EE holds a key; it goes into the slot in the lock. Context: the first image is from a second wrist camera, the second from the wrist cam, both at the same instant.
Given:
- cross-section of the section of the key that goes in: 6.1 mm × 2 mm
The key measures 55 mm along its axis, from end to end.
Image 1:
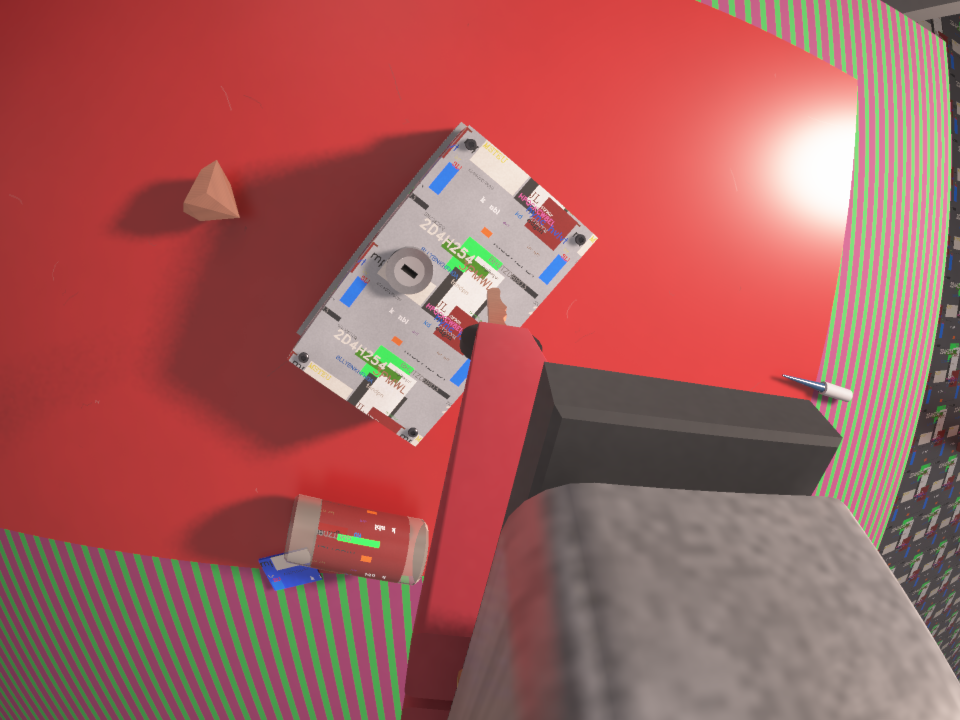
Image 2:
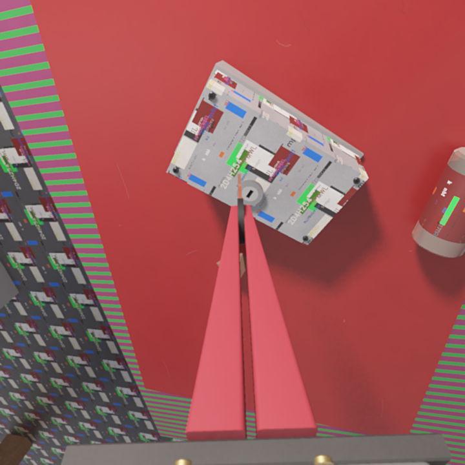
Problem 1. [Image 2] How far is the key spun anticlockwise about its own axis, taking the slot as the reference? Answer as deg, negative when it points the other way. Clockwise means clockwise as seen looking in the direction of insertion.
31

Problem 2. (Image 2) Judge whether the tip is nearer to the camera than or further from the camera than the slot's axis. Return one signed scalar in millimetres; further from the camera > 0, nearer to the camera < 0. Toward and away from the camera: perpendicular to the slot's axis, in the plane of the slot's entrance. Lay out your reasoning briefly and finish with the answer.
Image 2: tip at [239, 175], slot at [249, 194]
Image 1: tip at [495, 290], slot at [409, 271]
Let g be the gap along the axis, d the offset away from image 2's camera, and s the offset to the right in image 2
s ≈ -8.9 mm
In image 2 it looks -10.1 mm out along the axis: 0.5 g + 0.87 d + 0.03 s = -10.1
In image 1 it looks 30.0 mm across the axis (right is positive): -0.98 d - 0.22 s = 30.0
Solving: g = 30.1 mm, d = -28.6 mm
Answer: -28.6

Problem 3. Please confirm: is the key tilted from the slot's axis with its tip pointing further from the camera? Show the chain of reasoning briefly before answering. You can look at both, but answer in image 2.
Tip at [239, 175]
50 mm back along its center line: [241, 229]
If it were straight, that would be at [229, 222]
The difference has a component of 5.0 px further from the camera
At about 1.69 px/mm, that's 5.0 / 1.69 = 3.0 mm
Its rear end leans asin(3.0 / 50) = 3° that way, so its tip points nearer to the camera
Answer: No
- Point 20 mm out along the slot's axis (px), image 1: [408, 283]
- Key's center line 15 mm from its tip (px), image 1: [497, 306]
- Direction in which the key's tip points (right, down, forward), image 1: [-0.02, -0.46, 0.89]
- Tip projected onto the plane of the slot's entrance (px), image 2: [243, 154]
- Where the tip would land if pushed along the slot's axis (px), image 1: [485, 271]
